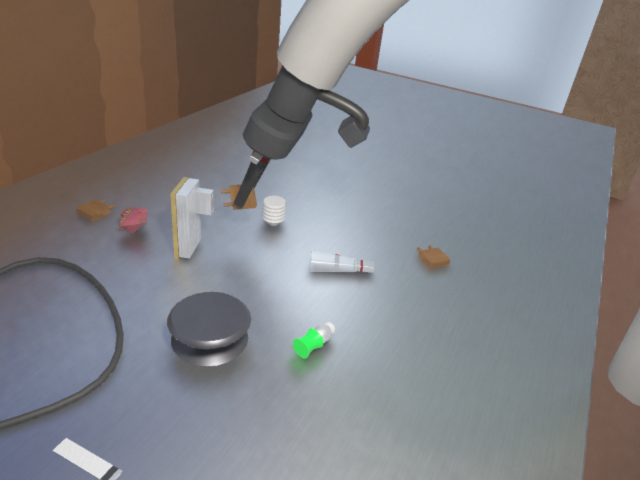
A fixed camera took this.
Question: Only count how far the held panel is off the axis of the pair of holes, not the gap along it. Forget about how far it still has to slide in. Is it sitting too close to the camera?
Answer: No
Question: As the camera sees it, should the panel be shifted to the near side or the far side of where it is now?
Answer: the near side
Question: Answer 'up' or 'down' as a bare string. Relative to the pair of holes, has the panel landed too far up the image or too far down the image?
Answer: up
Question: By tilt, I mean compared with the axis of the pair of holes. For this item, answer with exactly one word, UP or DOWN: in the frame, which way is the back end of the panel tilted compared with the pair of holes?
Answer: UP
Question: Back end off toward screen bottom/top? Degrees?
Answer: Toward screen top, 13°
